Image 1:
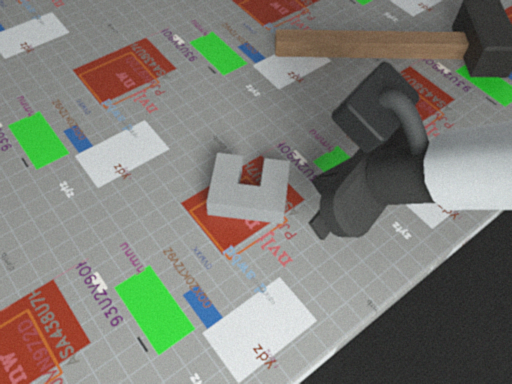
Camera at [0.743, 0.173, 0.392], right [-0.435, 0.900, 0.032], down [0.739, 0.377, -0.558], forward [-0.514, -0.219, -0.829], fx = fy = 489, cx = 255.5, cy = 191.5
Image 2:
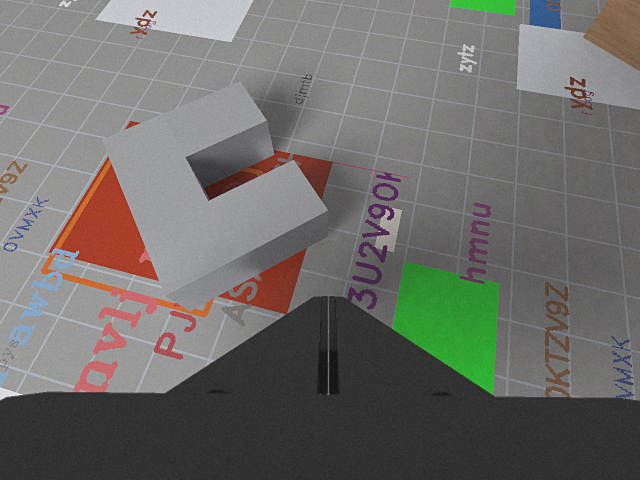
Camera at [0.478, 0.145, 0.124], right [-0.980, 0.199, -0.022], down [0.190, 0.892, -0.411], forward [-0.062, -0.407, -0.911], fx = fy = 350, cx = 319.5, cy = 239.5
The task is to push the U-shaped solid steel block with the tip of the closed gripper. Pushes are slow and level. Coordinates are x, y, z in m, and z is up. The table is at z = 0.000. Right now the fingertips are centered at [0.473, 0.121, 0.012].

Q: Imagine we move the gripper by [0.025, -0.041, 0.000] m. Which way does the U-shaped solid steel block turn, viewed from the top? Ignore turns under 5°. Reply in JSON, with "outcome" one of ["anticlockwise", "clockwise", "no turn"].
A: {"outcome": "no turn"}

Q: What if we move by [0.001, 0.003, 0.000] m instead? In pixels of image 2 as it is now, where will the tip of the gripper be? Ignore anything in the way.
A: [328, 323]

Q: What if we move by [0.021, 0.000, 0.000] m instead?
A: [264, 327]
